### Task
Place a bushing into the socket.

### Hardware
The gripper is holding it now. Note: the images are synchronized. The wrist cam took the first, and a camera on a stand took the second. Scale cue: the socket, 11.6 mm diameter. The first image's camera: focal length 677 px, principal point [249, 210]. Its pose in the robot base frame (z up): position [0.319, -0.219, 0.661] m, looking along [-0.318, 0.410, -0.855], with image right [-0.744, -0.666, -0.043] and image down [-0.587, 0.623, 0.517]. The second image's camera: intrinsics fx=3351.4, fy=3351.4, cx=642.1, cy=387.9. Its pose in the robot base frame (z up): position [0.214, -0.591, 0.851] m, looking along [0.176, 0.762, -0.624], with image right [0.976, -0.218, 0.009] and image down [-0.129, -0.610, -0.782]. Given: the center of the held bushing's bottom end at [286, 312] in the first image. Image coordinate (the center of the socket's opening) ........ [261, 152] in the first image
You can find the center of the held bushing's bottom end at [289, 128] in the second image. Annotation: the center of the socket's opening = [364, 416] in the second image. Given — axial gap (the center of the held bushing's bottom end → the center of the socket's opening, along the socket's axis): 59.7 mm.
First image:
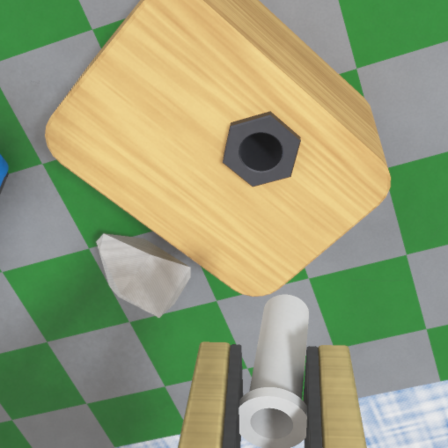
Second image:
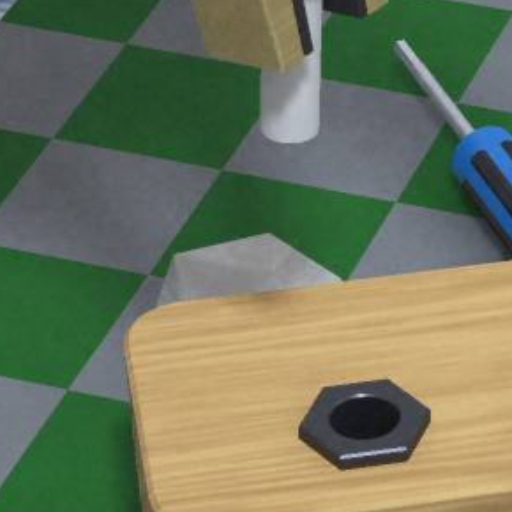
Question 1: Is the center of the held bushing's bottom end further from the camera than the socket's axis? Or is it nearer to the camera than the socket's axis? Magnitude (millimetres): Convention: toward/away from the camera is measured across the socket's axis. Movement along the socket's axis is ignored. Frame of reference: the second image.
nearer, 1.0 mm
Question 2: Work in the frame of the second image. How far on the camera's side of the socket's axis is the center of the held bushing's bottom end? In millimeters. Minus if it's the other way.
1.0
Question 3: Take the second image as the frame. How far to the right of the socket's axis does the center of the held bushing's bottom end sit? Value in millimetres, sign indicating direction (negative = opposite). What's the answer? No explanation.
-9.2
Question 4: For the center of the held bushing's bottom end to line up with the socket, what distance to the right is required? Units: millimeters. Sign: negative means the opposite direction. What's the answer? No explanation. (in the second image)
9.2
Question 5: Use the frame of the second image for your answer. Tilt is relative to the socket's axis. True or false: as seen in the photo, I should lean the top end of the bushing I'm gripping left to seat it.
True
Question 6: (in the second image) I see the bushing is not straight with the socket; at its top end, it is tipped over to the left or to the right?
It is tipped to the right.
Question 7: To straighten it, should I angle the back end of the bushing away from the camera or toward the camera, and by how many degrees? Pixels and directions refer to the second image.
Toward the camera, 3 degrees
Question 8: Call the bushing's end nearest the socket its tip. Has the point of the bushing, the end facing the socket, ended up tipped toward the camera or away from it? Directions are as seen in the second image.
Toward the camera
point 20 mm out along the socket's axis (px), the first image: [258, 188]
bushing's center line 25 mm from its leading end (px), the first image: [274, 405]
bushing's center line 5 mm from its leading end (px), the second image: [290, 100]
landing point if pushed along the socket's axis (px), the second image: [309, 423]
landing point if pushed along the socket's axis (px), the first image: [285, 173]
